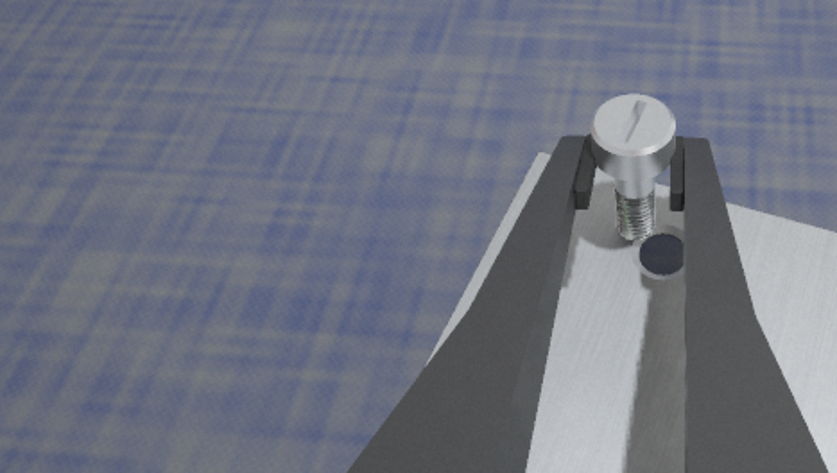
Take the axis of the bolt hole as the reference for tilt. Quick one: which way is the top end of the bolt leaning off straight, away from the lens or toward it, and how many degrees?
Away from the lens, 4°
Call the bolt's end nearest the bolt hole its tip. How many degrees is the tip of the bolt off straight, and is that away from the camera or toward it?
4°, toward the camera
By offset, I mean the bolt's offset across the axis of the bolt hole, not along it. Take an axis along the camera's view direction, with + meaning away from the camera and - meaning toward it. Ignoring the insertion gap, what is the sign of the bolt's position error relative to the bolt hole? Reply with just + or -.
+
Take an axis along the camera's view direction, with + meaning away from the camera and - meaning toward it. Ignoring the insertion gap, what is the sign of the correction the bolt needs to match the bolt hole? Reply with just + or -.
-
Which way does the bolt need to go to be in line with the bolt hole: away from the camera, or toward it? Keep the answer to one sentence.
It needs to go toward the camera.
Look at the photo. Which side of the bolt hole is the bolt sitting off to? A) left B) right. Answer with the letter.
A
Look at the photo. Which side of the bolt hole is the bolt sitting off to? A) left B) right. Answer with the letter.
A
